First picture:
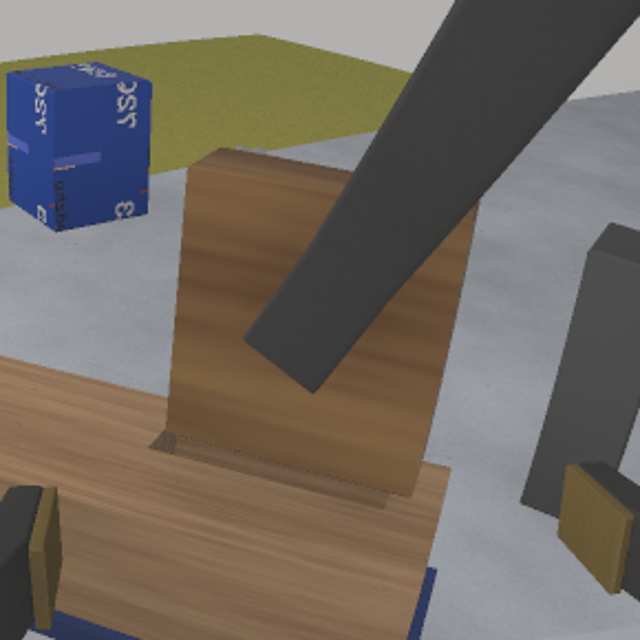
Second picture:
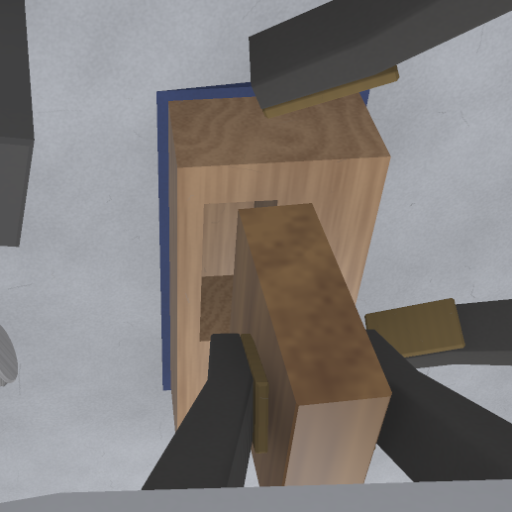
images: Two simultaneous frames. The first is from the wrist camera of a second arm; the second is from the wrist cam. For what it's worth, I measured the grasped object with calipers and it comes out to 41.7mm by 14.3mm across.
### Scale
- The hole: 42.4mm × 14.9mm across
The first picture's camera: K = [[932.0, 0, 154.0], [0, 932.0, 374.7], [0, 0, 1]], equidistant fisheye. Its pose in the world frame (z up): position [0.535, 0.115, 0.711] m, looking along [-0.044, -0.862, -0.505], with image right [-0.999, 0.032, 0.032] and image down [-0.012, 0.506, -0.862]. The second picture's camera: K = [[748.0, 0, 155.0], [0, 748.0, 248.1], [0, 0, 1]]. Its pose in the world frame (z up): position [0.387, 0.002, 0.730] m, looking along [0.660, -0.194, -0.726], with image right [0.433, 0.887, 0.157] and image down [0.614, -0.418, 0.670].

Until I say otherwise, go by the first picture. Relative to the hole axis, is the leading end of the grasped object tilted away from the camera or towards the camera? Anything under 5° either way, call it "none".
none
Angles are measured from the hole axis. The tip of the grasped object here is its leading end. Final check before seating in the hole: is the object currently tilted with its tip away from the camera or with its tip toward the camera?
It is tilted with its tip 3° away from the camera.
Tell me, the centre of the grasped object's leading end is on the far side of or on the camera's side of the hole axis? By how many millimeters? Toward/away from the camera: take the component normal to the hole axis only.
camera's side, 6.1 mm
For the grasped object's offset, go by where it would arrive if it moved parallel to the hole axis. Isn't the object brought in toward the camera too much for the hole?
Yes
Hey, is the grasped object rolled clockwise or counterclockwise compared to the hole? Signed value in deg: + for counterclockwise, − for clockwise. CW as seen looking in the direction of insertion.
0
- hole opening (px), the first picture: [275, 459]
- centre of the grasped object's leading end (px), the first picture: [296, 445]
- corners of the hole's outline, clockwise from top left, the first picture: [178, 413], [398, 469], [383, 510], [147, 448]
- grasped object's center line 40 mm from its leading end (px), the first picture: [332, 215]
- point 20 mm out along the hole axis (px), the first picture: [290, 355]
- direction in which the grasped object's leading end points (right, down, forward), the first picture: [-0.07, 0.88, 0.47]
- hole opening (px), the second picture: [235, 276]
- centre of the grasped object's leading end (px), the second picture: [266, 283]
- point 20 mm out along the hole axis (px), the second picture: [249, 347]
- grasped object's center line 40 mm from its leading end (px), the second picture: [317, 447]
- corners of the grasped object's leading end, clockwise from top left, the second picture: [237, 208], [311, 201], [289, 345], [227, 351]
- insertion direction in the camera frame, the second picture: [-0.06, -0.68, 0.73]
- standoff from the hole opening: 6.7 mm
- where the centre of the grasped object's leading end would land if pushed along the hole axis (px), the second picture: [260, 260]
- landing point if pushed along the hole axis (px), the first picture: [291, 479]
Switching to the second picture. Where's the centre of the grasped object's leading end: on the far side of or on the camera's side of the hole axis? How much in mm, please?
camera's side, 3.2 mm
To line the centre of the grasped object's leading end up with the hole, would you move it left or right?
left
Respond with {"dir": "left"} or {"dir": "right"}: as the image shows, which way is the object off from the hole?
{"dir": "right"}
